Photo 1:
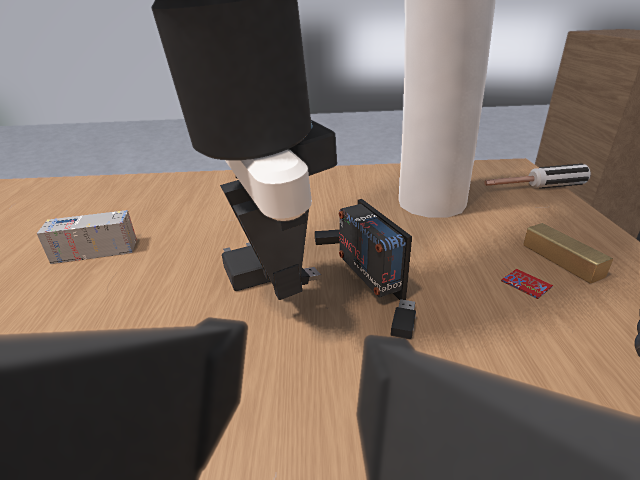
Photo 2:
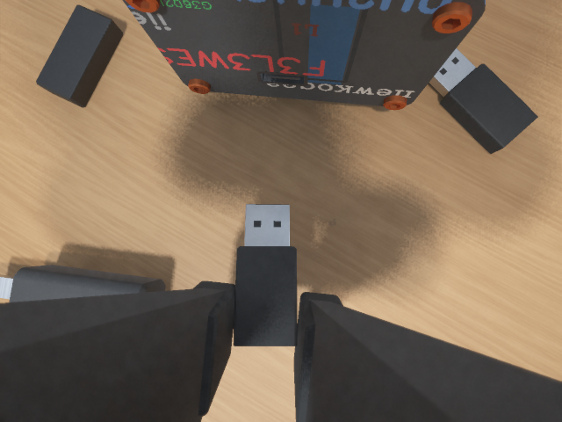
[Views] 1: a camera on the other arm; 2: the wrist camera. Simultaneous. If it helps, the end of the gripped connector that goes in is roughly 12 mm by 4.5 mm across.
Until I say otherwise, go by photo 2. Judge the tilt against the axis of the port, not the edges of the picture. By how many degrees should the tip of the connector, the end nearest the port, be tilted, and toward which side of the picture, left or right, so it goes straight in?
5° to the right

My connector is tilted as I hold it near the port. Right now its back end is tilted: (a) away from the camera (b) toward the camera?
b
